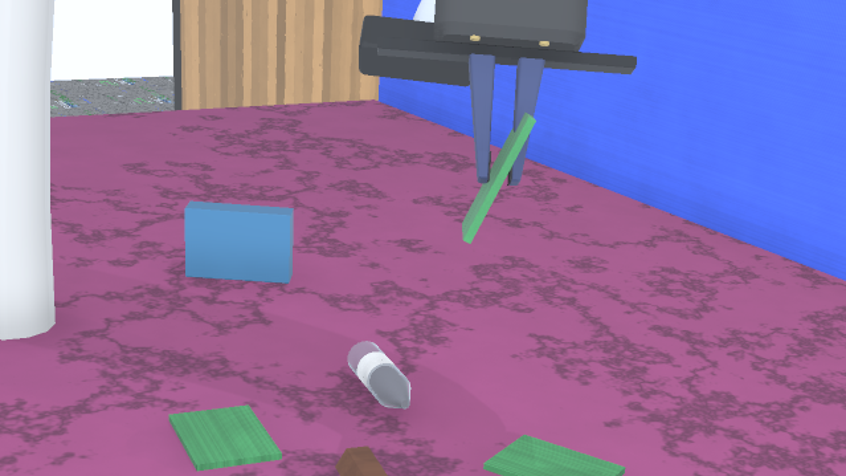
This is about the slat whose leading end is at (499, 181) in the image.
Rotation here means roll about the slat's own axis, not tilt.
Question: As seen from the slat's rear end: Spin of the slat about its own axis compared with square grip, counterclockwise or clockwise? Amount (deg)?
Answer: 24° counterclockwise
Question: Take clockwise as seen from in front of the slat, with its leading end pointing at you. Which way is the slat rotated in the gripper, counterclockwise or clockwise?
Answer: clockwise
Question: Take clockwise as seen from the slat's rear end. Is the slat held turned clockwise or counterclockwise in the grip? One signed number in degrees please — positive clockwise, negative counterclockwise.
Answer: -24
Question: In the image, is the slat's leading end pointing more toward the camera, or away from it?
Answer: toward
